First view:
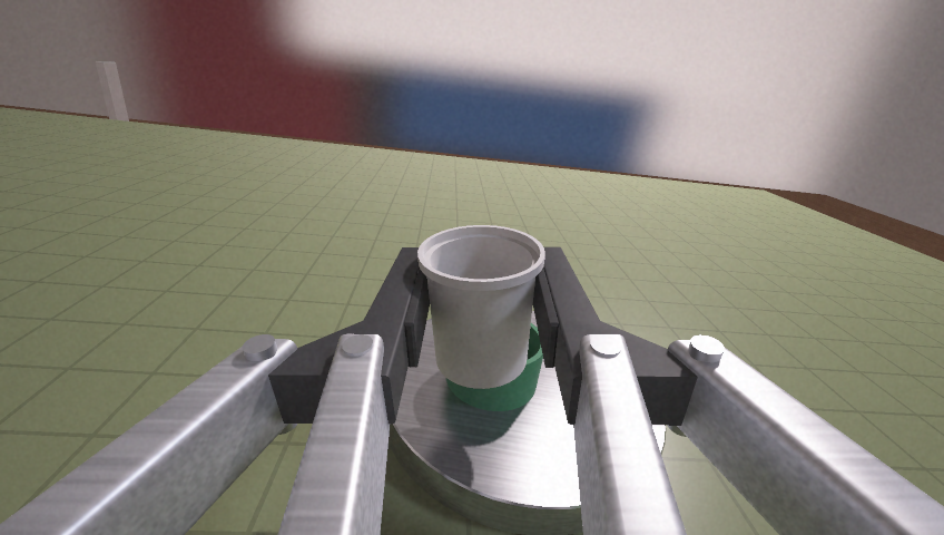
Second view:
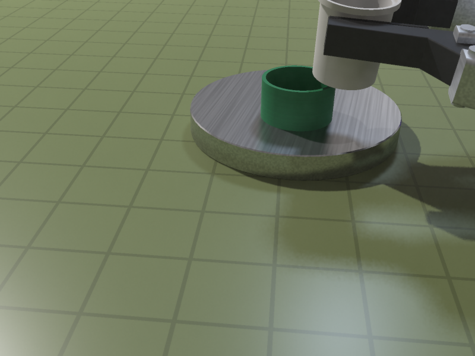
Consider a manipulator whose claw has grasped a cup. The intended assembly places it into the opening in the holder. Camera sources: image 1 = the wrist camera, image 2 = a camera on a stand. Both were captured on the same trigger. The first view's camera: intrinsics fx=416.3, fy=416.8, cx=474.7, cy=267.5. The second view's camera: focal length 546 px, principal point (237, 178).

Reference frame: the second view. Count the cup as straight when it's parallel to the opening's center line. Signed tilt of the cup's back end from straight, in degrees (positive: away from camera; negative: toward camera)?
-7°
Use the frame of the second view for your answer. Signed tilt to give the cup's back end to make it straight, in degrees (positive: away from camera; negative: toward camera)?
+7°
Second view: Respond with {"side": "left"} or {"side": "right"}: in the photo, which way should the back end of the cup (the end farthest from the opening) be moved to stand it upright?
{"side": "left"}
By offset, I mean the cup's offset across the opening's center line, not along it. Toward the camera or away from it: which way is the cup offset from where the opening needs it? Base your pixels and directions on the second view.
Toward
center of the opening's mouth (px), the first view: (497, 335)
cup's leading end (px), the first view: (481, 355)
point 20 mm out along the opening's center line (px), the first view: (508, 274)
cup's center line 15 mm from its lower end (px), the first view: (481, 305)
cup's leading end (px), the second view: (343, 74)
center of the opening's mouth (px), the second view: (299, 78)
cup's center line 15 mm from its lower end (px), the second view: (351, 35)
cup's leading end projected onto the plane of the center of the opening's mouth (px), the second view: (342, 86)
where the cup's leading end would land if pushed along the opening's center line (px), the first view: (479, 369)
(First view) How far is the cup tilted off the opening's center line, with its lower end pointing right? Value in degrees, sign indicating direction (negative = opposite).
+7
